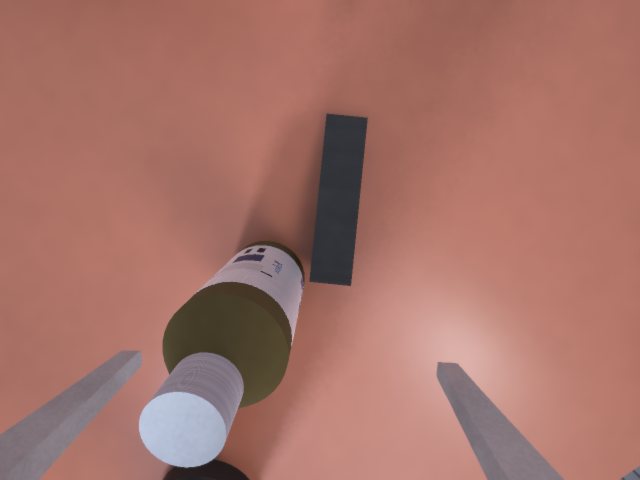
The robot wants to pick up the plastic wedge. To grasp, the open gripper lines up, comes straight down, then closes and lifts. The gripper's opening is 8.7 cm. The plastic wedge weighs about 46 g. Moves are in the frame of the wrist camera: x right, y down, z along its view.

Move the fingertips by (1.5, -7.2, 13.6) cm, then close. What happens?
It's held firmly, and lifts cleanly.
